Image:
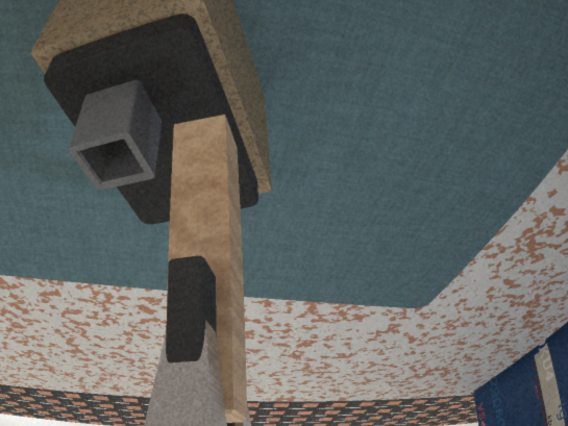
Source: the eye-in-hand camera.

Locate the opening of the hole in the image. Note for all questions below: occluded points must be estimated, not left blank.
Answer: [112, 163]

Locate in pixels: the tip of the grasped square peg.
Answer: [206, 134]

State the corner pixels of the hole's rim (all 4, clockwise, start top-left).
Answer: [79, 152], [123, 140], [144, 173], [101, 183]

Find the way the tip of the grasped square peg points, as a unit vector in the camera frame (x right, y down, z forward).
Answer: [0.01, -0.89, 0.45]

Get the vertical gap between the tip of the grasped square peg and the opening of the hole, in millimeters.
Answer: 5.8 mm

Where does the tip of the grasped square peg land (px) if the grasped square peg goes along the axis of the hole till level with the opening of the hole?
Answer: [206, 120]

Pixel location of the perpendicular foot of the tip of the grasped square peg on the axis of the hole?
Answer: [109, 176]

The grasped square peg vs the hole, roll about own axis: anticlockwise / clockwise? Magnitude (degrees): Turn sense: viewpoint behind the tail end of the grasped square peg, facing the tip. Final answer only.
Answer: clockwise, 2.8°

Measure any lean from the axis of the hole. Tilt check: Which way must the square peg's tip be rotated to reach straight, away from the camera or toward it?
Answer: The tip must be rotated 5.3° away from the camera.

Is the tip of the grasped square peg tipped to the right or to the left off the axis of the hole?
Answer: left

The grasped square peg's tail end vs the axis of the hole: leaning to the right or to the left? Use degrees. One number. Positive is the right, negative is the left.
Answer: 3.0

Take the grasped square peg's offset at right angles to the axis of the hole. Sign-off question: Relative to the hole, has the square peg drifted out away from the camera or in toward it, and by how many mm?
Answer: In toward the camera, 23.0 mm

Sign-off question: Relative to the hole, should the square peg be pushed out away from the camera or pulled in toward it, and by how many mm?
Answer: Out away from the camera, 23.0 mm
